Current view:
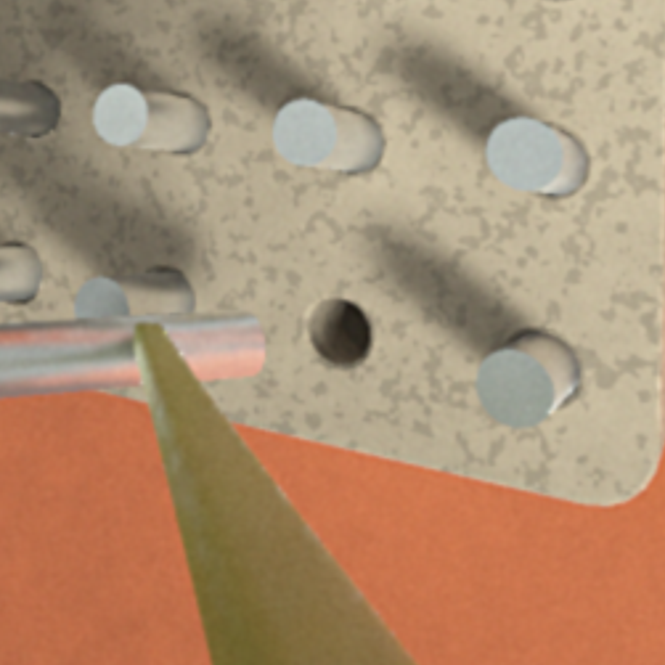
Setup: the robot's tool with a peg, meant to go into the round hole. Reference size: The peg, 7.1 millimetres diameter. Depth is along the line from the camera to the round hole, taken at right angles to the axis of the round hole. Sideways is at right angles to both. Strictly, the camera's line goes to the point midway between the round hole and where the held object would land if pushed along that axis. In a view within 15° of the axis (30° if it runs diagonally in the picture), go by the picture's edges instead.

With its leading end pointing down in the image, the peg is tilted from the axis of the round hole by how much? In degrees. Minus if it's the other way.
8

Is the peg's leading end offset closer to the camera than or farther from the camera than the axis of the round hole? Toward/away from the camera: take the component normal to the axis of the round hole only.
Farther

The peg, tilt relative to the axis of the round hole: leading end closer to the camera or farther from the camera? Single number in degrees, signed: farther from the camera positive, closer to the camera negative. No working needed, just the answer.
-32

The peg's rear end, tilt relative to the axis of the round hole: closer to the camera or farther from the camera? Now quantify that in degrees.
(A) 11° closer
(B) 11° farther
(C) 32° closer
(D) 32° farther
D

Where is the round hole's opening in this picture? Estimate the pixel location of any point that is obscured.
(337, 331)

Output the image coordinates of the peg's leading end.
(245, 342)

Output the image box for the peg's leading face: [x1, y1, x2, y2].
[226, 309, 265, 376]

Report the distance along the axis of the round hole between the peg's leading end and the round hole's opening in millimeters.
13 mm

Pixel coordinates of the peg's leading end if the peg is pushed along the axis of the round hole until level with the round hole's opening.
(284, 332)
